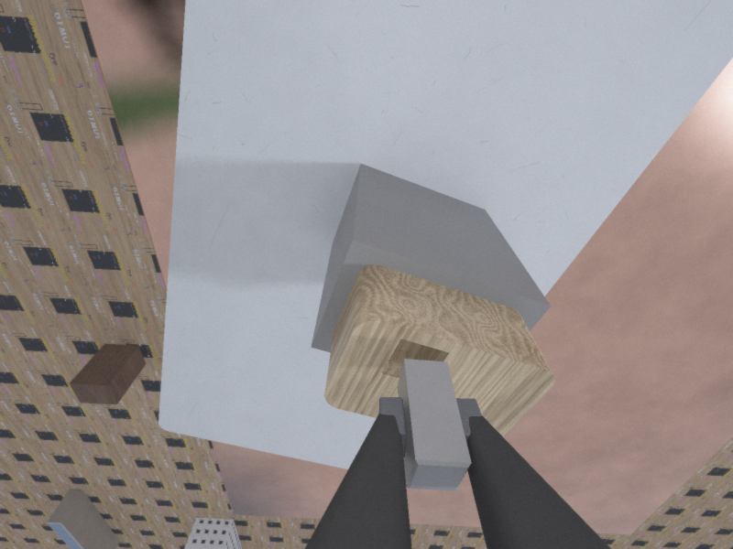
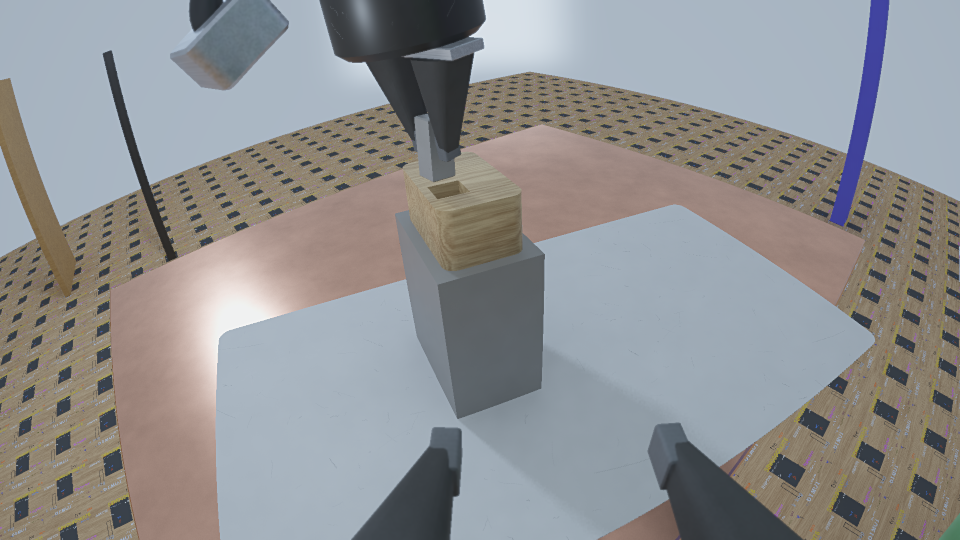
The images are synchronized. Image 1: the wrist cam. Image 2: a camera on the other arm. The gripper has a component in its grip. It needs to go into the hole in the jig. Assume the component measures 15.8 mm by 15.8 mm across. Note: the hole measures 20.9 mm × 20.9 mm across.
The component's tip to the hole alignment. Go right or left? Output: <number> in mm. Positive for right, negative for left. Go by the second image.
6

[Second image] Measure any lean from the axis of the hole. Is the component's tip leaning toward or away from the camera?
It's leaning toward the camera.

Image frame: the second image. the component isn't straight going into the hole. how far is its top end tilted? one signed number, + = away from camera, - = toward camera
+2°

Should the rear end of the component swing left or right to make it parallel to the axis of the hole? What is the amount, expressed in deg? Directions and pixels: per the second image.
1° left

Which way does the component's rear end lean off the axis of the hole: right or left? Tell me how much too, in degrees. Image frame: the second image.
1° right

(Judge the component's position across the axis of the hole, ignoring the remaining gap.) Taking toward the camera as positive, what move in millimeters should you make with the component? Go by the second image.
-3 mm

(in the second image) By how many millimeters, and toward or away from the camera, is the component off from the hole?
3 mm toward the camera.

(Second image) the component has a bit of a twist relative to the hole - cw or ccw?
ccw

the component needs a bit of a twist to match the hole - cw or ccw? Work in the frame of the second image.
cw

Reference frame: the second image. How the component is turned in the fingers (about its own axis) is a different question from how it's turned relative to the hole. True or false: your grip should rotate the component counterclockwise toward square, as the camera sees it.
True

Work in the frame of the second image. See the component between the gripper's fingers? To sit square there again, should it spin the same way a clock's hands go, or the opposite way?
It should spin the opposite way to a clock's hands, by 6°.
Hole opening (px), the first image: (414, 363)
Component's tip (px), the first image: (421, 372)
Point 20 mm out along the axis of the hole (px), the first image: (419, 404)
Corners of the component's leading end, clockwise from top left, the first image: (406, 358), (443, 361), (435, 385), (399, 383)
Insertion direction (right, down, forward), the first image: [0.02, -0.54, 0.84]
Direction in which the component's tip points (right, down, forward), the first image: [0.01, -0.57, 0.82]
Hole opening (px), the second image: (448, 189)
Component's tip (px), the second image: (437, 176)
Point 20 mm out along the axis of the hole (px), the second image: (445, 159)
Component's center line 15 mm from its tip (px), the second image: (435, 153)
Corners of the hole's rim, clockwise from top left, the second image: (427, 187), (458, 180), (470, 191), (437, 199)
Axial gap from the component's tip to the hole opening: 11 mm
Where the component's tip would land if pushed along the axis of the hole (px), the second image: (439, 192)
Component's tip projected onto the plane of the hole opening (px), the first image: (418, 352)
